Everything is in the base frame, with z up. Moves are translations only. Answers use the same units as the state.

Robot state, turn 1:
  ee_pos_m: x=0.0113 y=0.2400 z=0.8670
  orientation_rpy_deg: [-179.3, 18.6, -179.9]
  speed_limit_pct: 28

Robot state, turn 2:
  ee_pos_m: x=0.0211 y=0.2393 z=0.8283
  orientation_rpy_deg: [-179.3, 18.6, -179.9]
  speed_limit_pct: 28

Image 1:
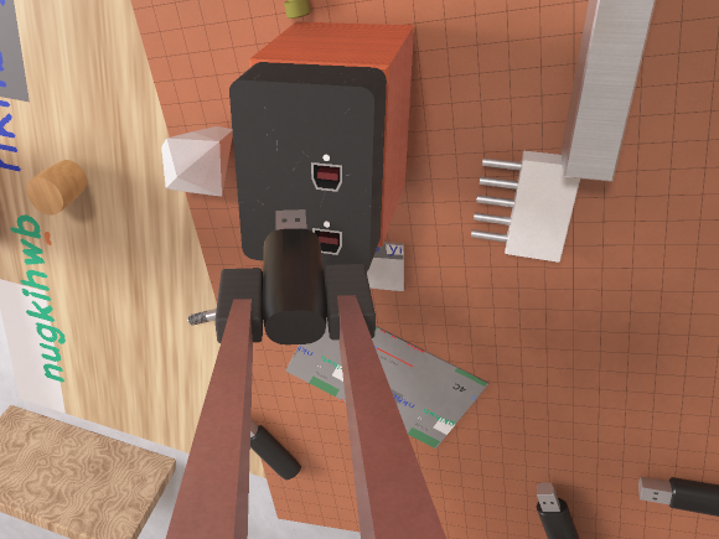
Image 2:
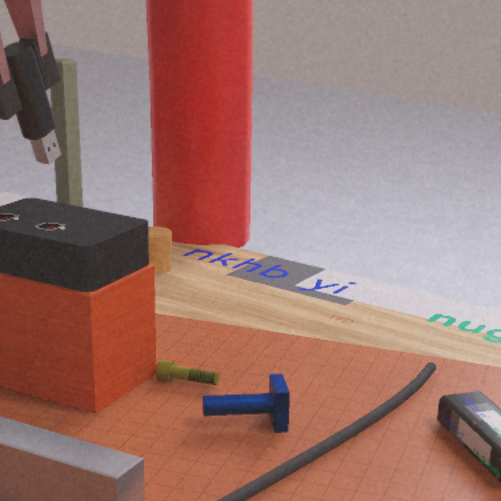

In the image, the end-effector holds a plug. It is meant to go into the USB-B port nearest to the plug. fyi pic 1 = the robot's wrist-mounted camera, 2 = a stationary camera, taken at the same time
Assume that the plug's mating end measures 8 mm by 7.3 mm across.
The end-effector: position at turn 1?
x=0.0113 y=0.2400 z=0.8670

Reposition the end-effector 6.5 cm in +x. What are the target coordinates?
x=0.0861 y=0.2393 z=0.8283
